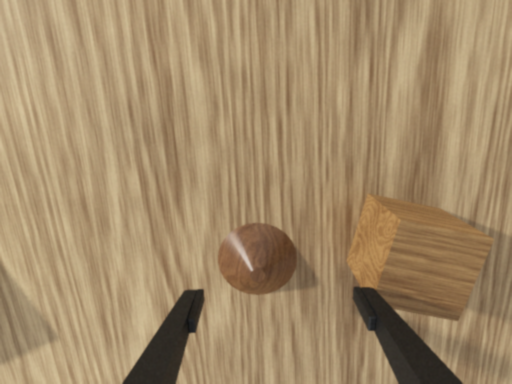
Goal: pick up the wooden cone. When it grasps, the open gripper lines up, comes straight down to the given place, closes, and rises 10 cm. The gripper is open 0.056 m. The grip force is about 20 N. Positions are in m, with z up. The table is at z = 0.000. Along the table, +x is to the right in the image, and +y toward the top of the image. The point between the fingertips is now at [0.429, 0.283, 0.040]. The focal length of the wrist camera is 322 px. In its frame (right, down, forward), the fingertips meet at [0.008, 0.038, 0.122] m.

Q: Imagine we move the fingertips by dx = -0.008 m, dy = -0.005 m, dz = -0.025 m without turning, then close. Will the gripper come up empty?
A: Yes
